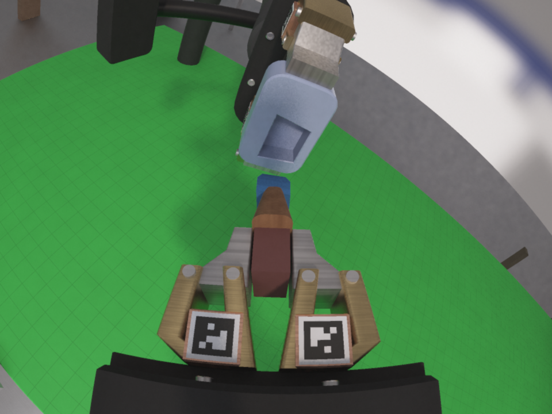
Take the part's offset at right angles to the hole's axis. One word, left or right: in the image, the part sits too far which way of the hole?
left
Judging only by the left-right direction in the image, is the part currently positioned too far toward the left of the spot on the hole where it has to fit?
Yes
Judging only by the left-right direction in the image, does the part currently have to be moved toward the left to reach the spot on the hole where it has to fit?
No
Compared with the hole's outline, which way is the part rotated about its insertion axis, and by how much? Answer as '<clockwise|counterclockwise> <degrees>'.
counterclockwise 19
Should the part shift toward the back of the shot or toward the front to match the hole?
Toward the front
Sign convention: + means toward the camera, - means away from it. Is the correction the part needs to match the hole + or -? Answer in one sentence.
The correction is +.
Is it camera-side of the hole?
No.
